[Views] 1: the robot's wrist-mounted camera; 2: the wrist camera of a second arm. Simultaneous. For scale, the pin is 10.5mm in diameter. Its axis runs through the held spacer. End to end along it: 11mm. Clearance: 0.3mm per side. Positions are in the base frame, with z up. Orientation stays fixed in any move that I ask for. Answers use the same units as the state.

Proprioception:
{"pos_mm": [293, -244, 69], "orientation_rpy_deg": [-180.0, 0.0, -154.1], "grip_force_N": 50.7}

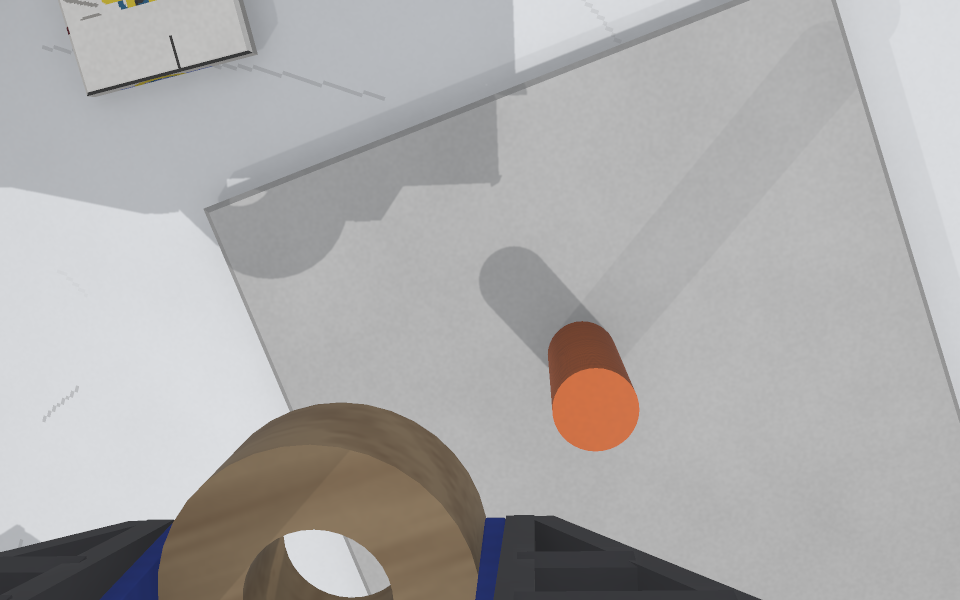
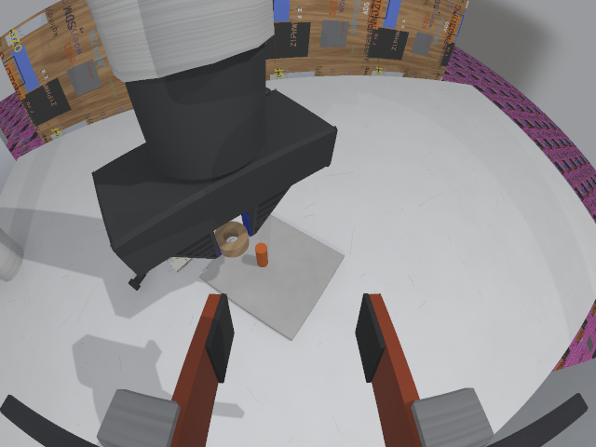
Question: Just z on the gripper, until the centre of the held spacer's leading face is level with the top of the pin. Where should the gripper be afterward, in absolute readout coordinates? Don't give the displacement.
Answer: [293, -244, 36]
